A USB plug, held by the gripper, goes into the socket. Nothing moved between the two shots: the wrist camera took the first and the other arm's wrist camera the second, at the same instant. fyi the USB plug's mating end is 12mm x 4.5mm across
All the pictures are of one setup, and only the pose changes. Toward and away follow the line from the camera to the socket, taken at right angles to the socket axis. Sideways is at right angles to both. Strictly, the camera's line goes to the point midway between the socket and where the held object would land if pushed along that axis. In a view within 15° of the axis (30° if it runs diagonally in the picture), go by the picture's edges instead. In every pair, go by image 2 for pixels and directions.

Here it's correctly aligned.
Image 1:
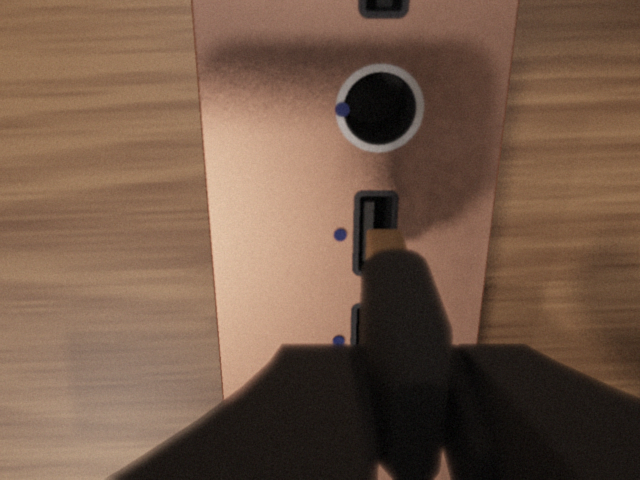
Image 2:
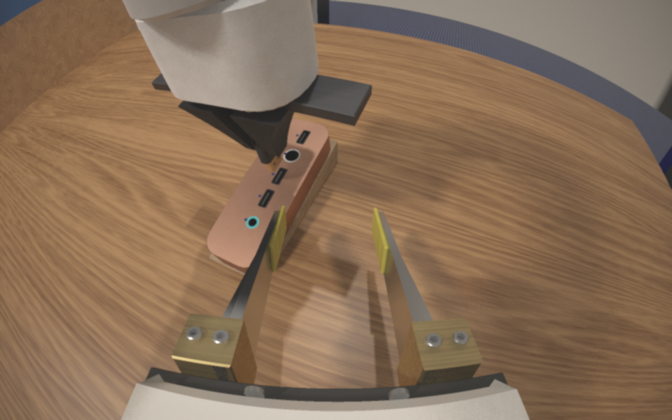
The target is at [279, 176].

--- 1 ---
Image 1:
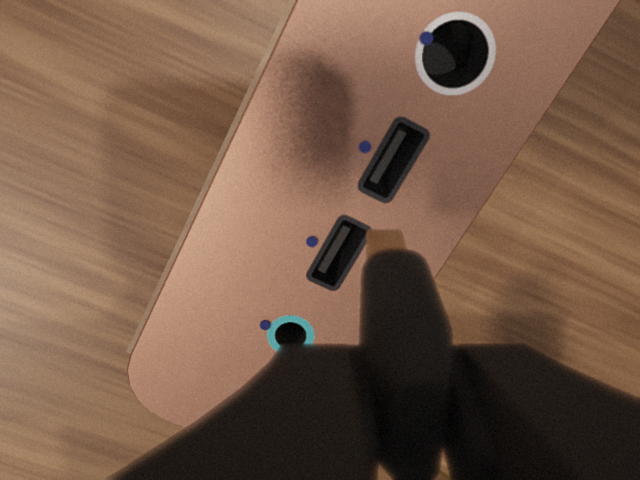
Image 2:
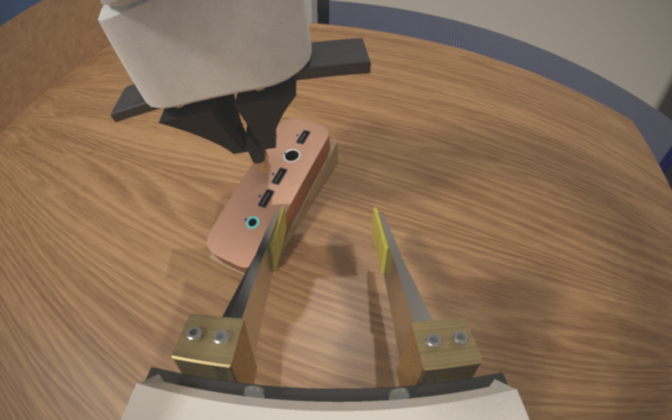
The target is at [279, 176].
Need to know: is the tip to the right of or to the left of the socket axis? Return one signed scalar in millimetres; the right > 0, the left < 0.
-6
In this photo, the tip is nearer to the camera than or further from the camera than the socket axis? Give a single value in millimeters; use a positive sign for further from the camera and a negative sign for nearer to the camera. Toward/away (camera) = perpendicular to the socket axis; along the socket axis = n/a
-6
